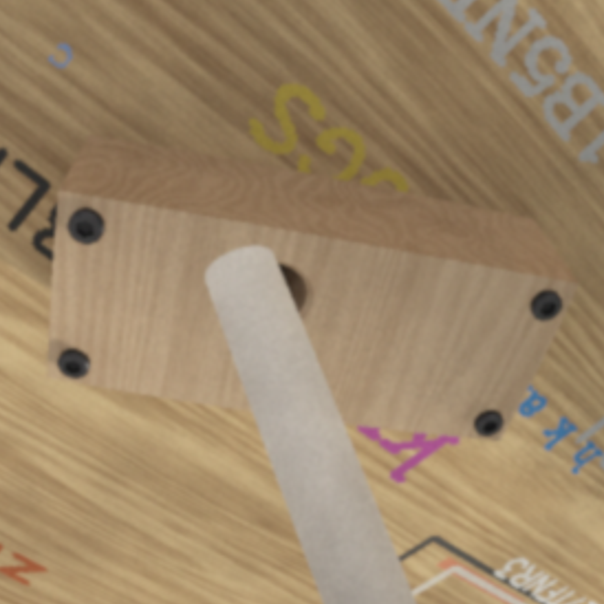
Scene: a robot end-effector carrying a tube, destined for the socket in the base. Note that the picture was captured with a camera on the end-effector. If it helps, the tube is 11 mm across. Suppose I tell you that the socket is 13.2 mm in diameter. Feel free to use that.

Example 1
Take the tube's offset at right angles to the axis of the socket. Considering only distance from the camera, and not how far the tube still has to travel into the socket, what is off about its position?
It is too close to the camera
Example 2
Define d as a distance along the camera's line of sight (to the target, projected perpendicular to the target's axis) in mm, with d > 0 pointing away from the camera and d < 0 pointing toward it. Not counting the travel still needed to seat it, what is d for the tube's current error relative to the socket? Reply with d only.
-17
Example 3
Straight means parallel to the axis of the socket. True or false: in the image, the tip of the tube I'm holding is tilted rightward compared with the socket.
False
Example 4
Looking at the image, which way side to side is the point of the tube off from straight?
Left
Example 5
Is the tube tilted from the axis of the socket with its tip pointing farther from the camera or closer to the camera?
closer
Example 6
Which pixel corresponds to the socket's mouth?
x=271, y=297
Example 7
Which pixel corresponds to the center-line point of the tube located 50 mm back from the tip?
x=364, y=590
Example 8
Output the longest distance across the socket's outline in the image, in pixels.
72 px
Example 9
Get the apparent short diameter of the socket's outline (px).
60 px
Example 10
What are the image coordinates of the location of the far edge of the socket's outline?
x=271, y=327
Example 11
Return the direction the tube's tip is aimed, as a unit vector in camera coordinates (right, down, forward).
[-0.32, -0.81, 0.49]
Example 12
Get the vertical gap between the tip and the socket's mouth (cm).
1.7 cm
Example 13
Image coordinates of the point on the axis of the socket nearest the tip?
x=274, y=354
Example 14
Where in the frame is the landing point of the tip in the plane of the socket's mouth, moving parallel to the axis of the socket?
x=240, y=216
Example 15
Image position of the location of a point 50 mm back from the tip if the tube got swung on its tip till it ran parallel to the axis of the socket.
x=236, y=534
